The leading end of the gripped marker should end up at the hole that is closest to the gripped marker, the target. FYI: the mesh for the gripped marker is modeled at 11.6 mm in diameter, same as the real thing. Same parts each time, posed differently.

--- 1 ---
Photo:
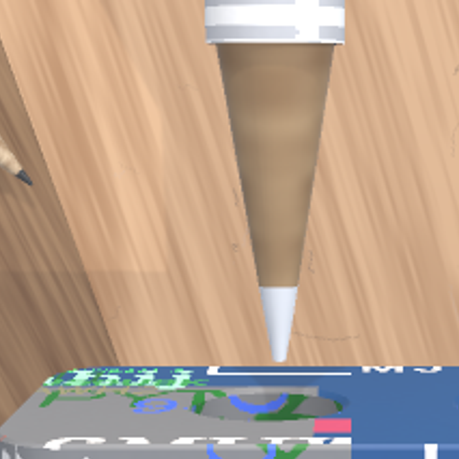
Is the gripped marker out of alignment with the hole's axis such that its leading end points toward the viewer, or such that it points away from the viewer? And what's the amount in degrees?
0°
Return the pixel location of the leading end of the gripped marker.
[279, 360]

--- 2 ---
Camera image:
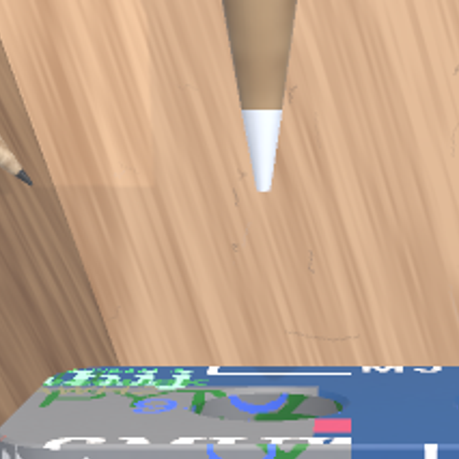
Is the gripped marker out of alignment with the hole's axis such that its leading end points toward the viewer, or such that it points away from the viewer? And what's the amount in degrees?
0°
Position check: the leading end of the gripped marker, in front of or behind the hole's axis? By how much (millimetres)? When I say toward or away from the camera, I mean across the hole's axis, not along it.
0.0 mm
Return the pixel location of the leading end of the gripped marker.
[263, 190]

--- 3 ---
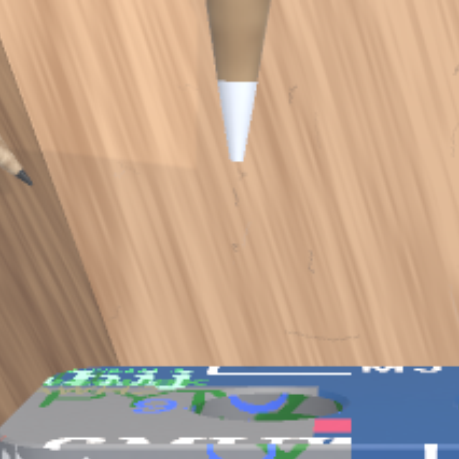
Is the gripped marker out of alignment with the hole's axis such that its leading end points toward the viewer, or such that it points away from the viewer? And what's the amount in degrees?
Away, 2°
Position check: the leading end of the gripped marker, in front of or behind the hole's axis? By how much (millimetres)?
Behind, 4.6 mm
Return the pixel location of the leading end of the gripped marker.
[236, 160]

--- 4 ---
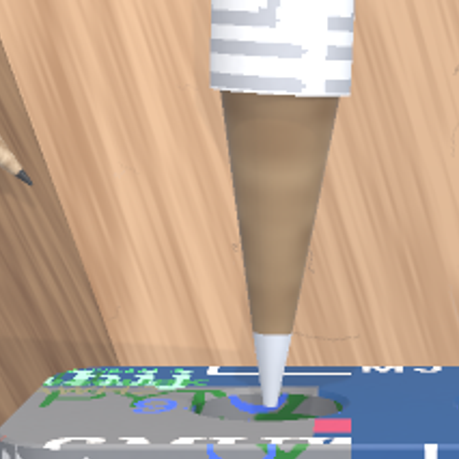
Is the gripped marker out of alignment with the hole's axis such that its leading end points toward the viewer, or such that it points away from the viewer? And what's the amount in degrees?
Away, 2°
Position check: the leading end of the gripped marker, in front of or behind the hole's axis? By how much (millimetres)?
In front, 1.9 mm
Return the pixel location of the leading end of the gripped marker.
[270, 405]

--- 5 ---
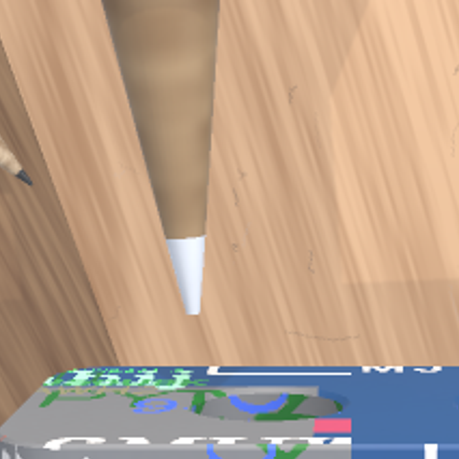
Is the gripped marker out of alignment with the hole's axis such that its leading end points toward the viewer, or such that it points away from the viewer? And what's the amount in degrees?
Away, 1°
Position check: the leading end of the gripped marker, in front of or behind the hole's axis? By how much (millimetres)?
In front, 1.0 mm
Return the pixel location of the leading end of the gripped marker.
[193, 313]

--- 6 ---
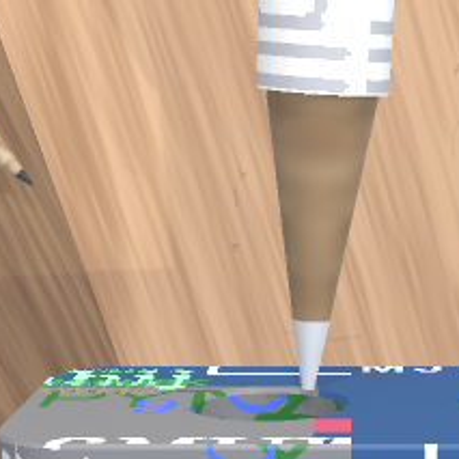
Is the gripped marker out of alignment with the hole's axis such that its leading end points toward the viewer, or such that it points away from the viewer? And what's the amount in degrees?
Away, 3°
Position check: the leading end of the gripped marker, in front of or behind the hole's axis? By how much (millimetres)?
Behind, 5.2 mm
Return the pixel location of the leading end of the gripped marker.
[307, 388]

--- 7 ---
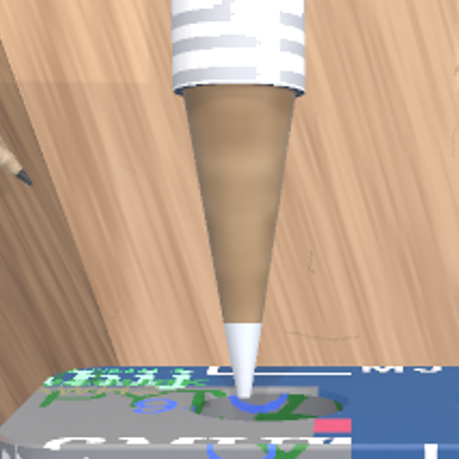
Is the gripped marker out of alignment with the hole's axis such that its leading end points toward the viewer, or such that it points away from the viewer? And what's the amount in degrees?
Toward, 8°
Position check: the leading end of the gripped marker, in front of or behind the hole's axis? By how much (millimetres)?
Behind, 1.6 mm
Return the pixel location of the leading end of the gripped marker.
[243, 397]

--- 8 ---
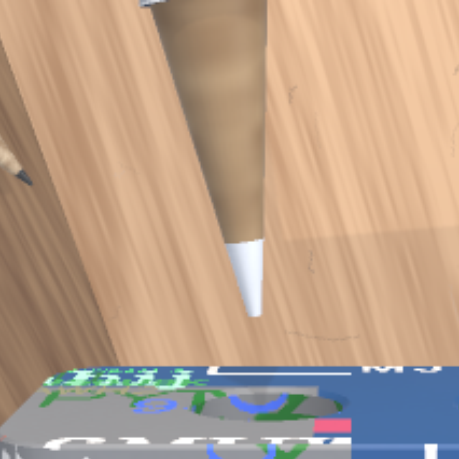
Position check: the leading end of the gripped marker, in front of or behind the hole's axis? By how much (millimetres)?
Behind, 1.7 mm
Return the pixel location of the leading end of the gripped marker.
[255, 315]
